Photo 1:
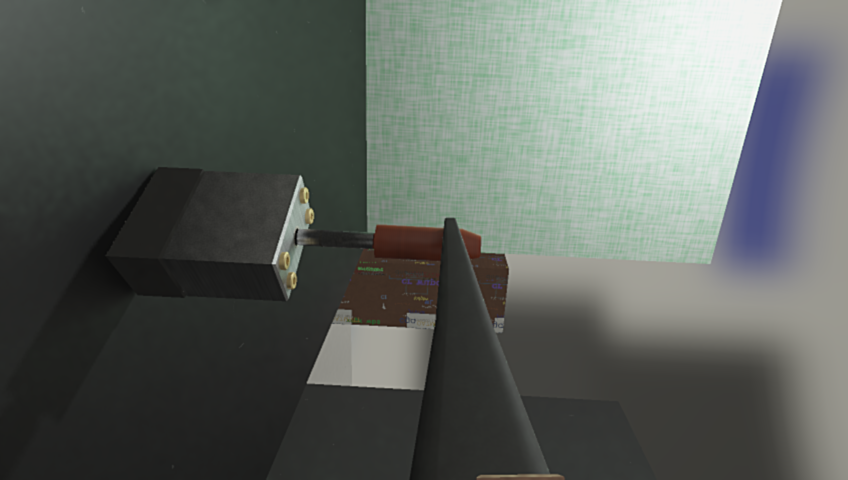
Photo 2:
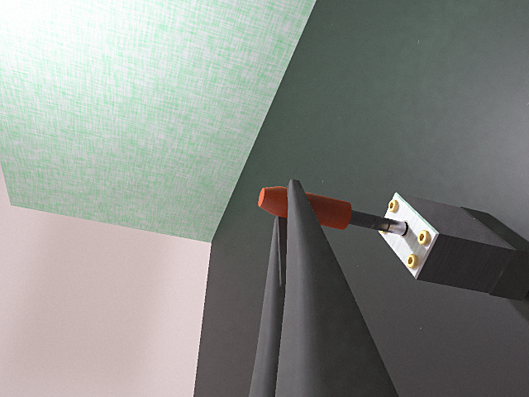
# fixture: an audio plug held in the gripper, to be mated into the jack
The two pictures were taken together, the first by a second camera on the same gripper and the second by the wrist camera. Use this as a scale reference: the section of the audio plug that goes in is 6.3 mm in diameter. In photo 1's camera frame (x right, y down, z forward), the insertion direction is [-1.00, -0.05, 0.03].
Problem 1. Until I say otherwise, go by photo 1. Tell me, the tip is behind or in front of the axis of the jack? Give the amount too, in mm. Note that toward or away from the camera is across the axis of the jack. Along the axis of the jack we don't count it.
0.0 mm
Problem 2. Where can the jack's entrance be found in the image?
[296, 236]
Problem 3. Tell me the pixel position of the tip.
[297, 236]
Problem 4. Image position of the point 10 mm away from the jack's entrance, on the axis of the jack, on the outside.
[323, 238]
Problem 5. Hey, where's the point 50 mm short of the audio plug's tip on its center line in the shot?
[429, 243]
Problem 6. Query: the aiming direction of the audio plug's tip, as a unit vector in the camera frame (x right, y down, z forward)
[-1.00, -0.05, 0.03]
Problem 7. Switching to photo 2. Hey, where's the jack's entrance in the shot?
[404, 228]
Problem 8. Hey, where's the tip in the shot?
[403, 228]
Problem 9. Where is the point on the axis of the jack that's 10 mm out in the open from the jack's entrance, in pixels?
[384, 224]
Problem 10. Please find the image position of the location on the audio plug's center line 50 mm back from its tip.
[303, 206]
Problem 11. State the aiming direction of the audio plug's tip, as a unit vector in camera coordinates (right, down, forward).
[0.95, 0.21, 0.23]
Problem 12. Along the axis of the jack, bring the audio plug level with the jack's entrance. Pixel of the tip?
[404, 228]
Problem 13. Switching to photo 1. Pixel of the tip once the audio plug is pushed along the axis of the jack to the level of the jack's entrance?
[296, 236]
